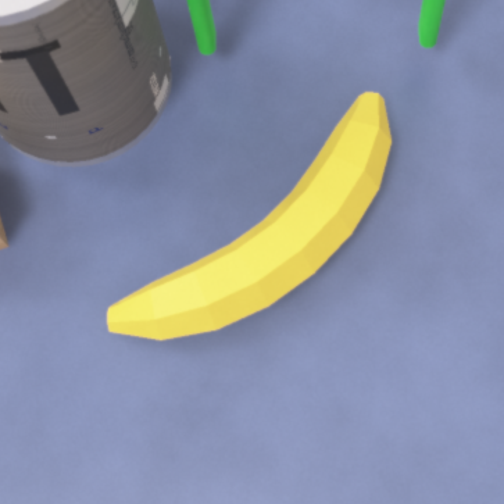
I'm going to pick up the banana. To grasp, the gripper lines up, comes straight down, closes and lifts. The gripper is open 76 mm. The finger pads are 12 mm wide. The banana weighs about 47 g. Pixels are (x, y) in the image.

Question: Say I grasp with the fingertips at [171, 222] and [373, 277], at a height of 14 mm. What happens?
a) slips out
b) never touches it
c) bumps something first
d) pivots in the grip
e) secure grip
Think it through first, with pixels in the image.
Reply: Way in: clear.
The fingers overlap it by 10 mm from their tips.
They meet a corner or a slope.
That's too steep for friction to hold.
Answer: a
